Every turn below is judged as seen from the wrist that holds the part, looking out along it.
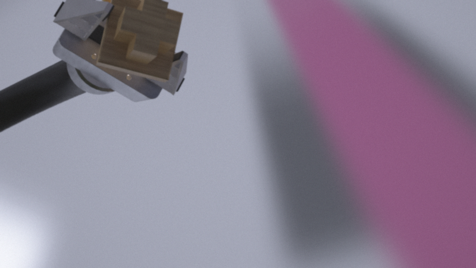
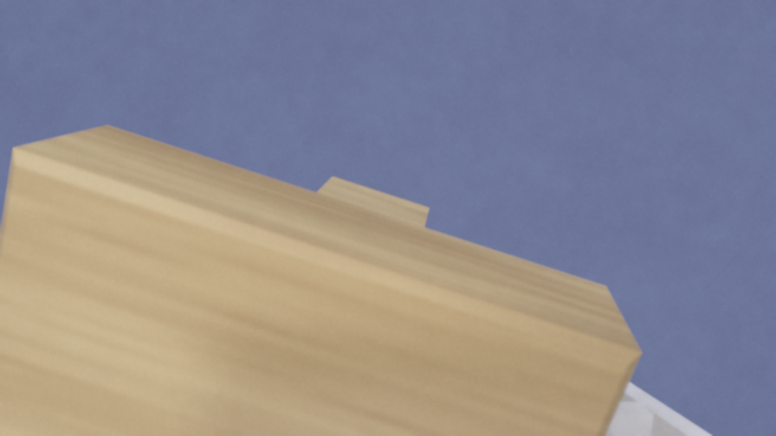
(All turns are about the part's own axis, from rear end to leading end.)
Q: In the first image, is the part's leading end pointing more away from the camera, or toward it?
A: Toward

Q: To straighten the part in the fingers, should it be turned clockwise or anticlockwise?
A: Anticlockwise
